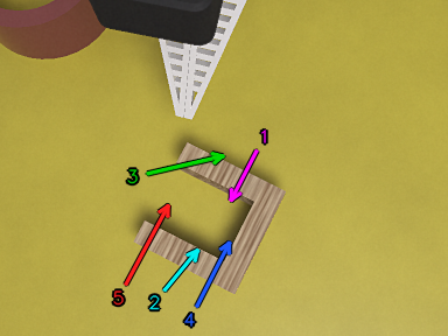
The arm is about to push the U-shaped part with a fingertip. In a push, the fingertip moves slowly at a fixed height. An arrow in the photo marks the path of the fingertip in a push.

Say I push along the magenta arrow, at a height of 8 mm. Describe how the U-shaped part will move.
It slides along with almost no turn.
